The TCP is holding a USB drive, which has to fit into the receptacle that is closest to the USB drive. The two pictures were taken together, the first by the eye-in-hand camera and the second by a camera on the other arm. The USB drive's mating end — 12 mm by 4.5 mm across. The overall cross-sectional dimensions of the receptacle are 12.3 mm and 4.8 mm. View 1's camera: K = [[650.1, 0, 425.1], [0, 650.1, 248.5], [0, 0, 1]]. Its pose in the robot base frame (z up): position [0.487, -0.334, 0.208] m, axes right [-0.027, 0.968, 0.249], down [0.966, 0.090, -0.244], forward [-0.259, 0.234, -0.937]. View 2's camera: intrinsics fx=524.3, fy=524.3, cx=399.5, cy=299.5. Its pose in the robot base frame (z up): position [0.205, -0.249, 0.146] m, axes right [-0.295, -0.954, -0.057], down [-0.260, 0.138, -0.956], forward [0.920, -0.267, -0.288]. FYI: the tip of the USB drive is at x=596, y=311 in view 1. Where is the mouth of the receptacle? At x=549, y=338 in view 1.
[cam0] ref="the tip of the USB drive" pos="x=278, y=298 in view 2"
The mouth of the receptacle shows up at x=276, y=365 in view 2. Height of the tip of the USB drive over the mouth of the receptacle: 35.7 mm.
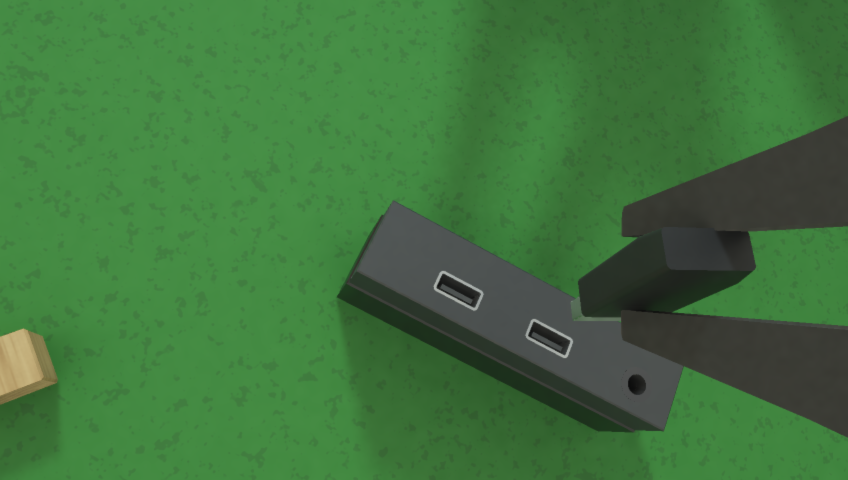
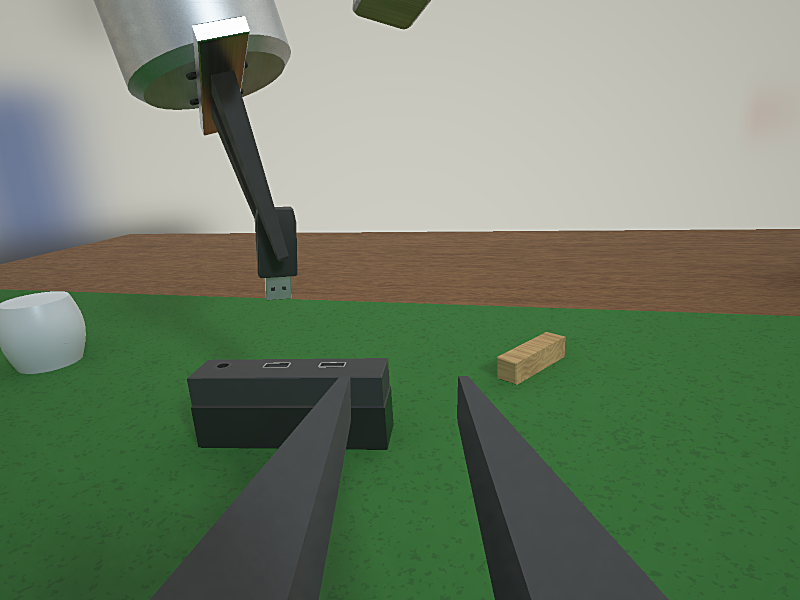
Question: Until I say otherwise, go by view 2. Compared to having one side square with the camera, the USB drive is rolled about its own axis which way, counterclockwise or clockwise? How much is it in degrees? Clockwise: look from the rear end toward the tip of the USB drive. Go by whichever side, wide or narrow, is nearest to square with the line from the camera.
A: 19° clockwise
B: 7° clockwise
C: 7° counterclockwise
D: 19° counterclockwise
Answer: C
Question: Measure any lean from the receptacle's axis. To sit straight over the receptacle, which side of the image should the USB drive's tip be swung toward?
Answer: Right
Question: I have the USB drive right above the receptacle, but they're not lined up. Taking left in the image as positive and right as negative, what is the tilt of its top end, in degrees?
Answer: -5°
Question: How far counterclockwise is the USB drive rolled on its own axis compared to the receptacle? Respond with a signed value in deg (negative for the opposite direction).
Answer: +26
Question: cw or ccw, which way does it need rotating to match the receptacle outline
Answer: cw
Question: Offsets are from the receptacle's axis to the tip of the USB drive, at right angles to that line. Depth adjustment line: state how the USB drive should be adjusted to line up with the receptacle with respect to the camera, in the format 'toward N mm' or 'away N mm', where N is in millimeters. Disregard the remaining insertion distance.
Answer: away 1.6 mm
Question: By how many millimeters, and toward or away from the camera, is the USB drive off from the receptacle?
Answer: 1.6 mm toward the camera.
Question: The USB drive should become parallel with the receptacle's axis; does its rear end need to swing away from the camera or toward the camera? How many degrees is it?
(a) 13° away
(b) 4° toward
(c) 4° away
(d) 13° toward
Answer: c
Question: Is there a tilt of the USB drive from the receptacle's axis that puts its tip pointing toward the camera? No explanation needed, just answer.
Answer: No
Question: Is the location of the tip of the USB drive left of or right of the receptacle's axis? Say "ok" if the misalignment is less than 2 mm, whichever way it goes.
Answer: Right
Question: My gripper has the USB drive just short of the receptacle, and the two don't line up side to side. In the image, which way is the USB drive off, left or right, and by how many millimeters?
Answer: Right, 5.0 mm
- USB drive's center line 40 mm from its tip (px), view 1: x=694, y=257
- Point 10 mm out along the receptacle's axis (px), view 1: x=565, y=334
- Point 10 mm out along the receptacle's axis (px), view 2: x=274, y=347
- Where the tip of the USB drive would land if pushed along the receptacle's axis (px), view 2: x=287, y=364
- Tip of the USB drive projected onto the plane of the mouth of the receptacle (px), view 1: x=532, y=331
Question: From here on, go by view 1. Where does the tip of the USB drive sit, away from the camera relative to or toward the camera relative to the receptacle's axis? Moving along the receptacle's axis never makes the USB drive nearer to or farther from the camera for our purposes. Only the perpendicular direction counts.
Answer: Toward
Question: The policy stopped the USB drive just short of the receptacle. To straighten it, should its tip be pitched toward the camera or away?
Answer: Its tip should be pitched toward the camera.
